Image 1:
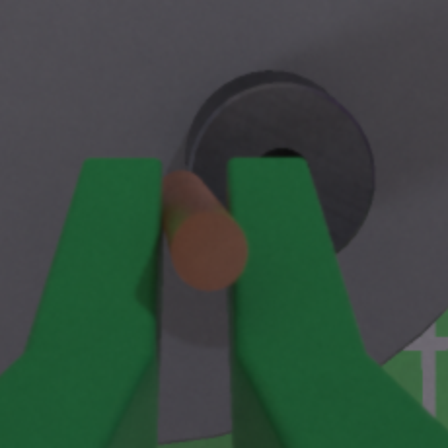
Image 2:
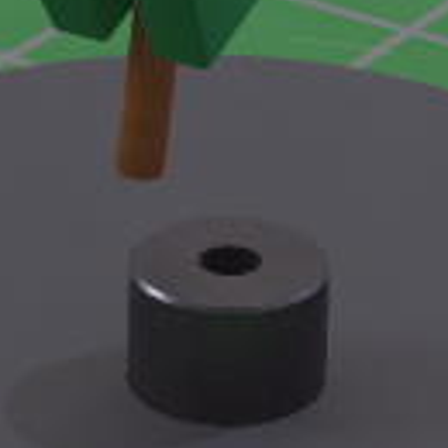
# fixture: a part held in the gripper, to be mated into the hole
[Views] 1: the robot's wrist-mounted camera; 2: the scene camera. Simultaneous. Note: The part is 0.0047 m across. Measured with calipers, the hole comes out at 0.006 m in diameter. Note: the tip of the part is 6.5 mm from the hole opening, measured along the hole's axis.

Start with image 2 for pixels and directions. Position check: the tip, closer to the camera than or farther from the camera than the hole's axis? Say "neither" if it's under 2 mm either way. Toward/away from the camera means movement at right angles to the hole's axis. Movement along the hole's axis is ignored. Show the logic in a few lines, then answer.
Image 2: tip at [139, 170], hole at [229, 260]
Image 1: tip at [181, 196], hole at [282, 178]
Let g be the gap along the axis, d the offset away from image 2's camera, and s the offset to the right in image 2
s ≈ -8.7 mm
In image 2 it looks 8.2 mm out along the axis: 0.88 g + 0.47 d + 0.01 s = 8.2
In image 1 it looks -2.9 mm out along the axis: 0.21 g - 0.97 d - 0.1 s = -2.9
Solving: g = 6.6 mm, d = 5.3 mm
=> farther

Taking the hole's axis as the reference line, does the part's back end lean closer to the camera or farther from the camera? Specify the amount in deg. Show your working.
Tip at [139, 170]
10 mm back along its center line: [151, 71]
If it were straight, that would be at [141, 74]
The difference has a component of 3.6 px farther from the camera
At about 4.59 px/mm, that's 3.6 / 4.59 = 0.8 mm
Its back end leans asin(0.8 / 10) = 5° that way, so its tip points closer to the camera
=> 5 degrees farther

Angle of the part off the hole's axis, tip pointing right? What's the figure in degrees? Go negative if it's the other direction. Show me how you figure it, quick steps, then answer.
Tip at [139, 170]
10 mm back along its center line: [151, 71]
If it were straight, that would be at [141, 74]
The difference has a component of 9.7 px right
At about 10.74 px/mm, that's 9.7 / 10.74 = 0.9 mm
Its back end leans asin(0.9 / 10) = 5° that way, so its tip points left
=> -5
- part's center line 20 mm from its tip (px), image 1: [193, 220]
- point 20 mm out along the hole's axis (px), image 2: [235, 65]
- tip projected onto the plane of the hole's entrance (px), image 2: [138, 232]
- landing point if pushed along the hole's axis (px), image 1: [180, 182]
